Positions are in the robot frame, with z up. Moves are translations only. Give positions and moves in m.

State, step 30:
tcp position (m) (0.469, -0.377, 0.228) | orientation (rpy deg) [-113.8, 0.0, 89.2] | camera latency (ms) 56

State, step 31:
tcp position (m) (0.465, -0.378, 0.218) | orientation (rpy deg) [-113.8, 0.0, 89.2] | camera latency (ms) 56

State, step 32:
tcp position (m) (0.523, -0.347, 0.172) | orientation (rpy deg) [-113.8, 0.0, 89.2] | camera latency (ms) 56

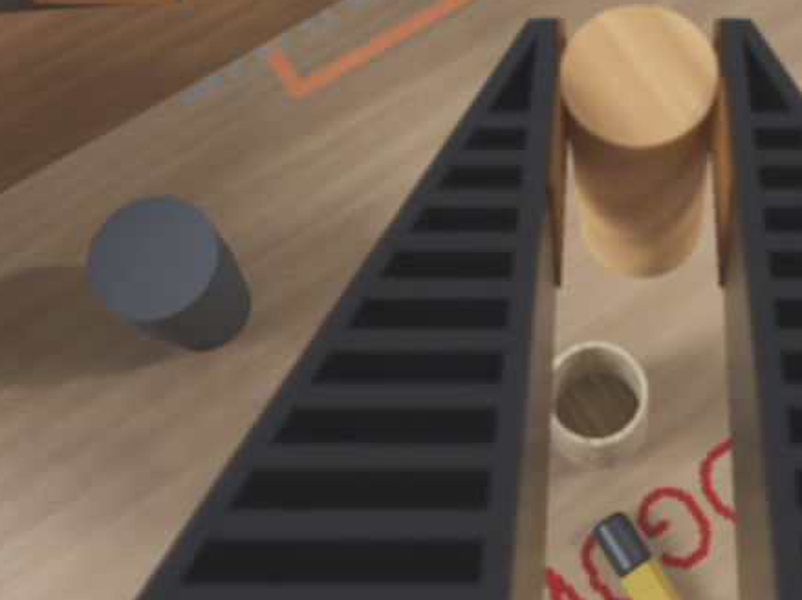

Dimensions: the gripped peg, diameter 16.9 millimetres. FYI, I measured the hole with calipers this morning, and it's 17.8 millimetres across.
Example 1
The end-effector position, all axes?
(0.523, -0.347, 0.172)
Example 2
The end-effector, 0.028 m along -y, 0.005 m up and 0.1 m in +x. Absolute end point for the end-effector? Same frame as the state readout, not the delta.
(0.623, -0.375, 0.177)
